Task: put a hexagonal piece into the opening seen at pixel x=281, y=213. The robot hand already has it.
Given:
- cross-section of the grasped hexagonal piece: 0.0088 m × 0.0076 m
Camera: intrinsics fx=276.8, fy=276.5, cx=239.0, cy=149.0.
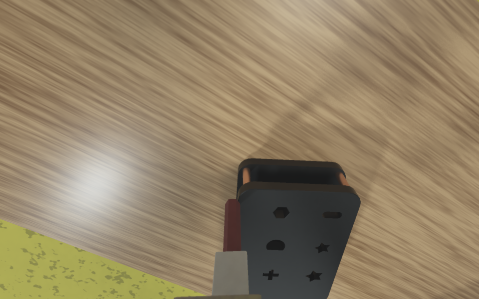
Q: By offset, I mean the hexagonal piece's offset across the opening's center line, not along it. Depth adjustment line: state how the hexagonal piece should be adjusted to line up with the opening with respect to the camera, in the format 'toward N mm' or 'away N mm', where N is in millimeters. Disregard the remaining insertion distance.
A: away 11.7 mm
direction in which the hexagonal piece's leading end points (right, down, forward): [-0.01, -0.49, 0.87]
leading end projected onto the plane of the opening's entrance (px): (232, 202)
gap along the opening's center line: 0.0015 m
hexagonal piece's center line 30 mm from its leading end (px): (232, 244)
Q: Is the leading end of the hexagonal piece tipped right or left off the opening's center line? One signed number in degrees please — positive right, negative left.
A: -1
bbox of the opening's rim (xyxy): [273, 207, 289, 218]
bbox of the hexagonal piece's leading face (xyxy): [225, 198, 239, 208]
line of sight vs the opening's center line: 43 deg
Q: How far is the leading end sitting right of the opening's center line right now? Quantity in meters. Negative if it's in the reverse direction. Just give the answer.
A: -0.0285
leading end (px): (232, 203)
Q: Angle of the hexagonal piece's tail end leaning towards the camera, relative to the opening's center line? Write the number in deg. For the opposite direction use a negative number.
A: 0
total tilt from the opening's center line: 1 deg
